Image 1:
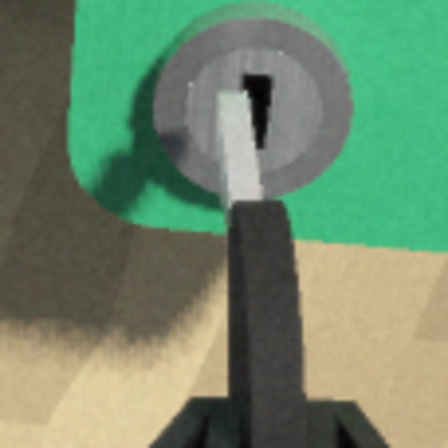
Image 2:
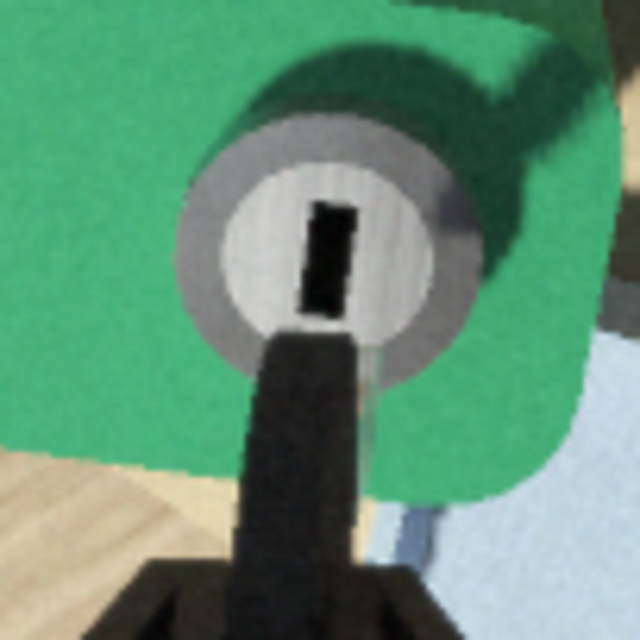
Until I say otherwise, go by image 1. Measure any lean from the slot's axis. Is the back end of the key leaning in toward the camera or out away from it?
away
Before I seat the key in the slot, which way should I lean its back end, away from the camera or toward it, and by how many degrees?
Toward the camera, by 7 degrees.
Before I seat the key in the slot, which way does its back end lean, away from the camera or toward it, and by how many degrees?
Away from the camera, by 7 degrees.
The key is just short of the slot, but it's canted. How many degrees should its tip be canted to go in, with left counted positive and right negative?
-3°
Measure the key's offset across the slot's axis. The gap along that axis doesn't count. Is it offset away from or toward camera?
Toward
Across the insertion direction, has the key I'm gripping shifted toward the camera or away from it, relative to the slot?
It has shifted toward the camera.
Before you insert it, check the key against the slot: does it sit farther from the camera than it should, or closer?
Closer
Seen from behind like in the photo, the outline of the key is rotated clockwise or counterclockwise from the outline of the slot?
counterclockwise
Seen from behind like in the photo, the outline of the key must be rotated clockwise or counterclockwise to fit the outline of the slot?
clockwise
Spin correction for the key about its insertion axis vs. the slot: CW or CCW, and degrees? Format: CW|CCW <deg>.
CW 6
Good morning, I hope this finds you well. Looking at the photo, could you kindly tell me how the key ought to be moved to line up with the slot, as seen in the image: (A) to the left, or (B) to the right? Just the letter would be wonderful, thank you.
B
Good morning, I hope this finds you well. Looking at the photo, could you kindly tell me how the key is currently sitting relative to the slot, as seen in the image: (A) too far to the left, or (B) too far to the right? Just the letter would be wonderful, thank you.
A
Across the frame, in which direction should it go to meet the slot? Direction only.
right
